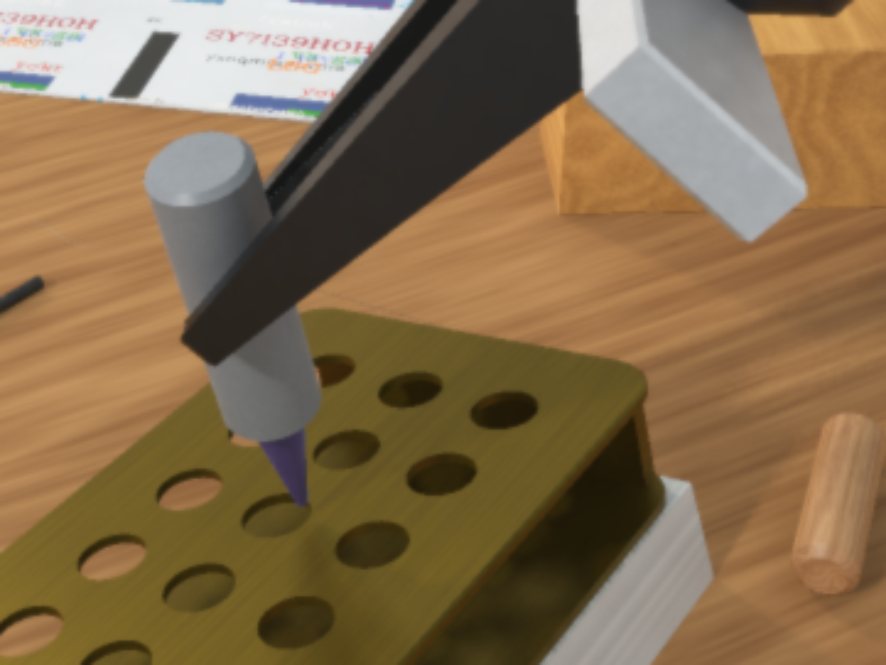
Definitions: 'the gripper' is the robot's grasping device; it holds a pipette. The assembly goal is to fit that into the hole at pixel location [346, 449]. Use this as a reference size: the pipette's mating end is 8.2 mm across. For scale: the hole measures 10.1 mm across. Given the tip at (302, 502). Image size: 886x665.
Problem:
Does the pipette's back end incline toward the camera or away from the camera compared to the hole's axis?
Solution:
toward

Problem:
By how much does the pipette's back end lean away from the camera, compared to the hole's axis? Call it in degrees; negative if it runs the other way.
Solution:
-15

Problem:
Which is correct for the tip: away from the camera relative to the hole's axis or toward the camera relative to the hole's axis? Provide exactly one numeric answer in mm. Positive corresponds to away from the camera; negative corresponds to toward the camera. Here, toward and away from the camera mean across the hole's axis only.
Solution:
-14.3
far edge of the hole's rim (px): (341, 431)
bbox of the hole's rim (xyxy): [312, 429, 380, 470]
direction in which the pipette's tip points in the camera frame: [0.23, 0.77, 0.59]
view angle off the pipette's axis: 41°
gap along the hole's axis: 2.7 mm
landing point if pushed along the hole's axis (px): (306, 518)
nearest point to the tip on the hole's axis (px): (342, 434)
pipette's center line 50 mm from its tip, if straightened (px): (215, 178)
